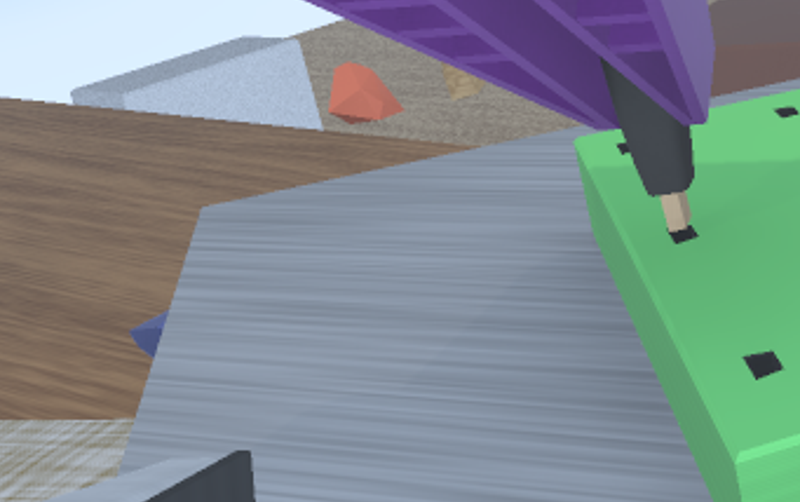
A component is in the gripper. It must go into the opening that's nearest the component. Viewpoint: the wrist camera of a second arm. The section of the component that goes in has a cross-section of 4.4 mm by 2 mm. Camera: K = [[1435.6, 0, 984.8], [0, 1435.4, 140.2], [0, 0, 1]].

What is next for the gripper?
Swing the component's back end 3° to the right, pivoting on its tip. Roll it 23° anticlockwise, as seen from its back end. Then guide it straight in.

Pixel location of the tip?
x=681, y=223

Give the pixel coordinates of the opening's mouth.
x=683, y=233

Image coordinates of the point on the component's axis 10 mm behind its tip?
x=661, y=146

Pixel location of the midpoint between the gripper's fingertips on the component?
x=656, y=88

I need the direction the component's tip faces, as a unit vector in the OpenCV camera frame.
[0.15, 0.93, 0.34]

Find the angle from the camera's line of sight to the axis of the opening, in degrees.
69

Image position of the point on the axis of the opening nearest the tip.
x=681, y=223

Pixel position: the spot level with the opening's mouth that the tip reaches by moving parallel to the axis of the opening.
x=682, y=233
